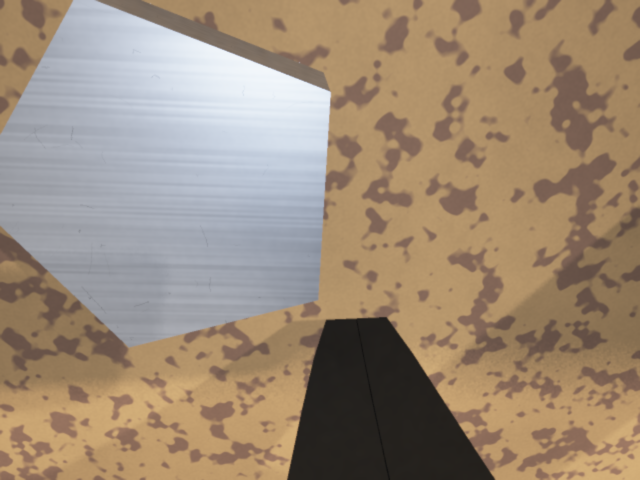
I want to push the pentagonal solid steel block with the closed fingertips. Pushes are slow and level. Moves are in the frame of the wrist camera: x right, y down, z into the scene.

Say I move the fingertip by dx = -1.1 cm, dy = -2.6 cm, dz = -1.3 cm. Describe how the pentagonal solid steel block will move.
It slides, and turns counterclockwise by about 15° (seen from above).
